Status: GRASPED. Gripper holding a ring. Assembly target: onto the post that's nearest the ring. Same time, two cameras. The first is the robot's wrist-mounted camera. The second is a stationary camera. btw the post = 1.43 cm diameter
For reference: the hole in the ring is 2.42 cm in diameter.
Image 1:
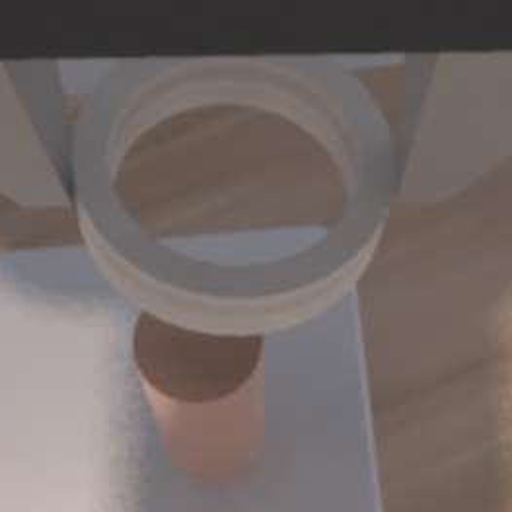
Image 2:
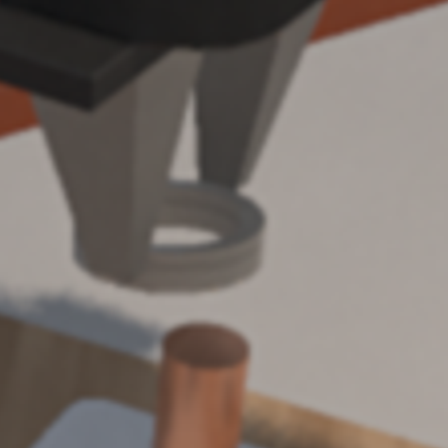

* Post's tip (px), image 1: [197, 341]
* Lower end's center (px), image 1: [230, 201]
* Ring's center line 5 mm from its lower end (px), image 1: [233, 170]
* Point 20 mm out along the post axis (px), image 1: [182, 255]
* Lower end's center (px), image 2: [167, 256]
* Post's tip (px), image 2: [206, 345]
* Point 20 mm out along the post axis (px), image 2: [218, 239]
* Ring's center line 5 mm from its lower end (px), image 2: [168, 227]
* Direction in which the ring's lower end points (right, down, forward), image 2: [-0.02, 0.90, 0.44]
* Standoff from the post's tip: 0.0112 m
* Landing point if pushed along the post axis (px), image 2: [161, 314]
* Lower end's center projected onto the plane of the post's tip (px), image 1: [234, 253]
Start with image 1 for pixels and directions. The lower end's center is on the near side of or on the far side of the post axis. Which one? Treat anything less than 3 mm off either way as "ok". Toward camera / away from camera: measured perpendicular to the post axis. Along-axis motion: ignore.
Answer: Far side
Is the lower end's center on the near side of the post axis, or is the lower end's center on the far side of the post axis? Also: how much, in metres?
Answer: Far side, 0.0099 m
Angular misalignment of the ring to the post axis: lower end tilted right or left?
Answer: Left
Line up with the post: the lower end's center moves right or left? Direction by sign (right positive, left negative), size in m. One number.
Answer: -0.0052
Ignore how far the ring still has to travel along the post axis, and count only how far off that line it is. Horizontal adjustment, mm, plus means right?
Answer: -5.2 mm
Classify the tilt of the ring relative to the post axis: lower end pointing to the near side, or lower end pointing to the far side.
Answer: Near side
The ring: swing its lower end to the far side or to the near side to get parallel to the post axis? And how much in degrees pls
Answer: Far side, 5°
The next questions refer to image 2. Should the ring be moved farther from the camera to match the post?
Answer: No
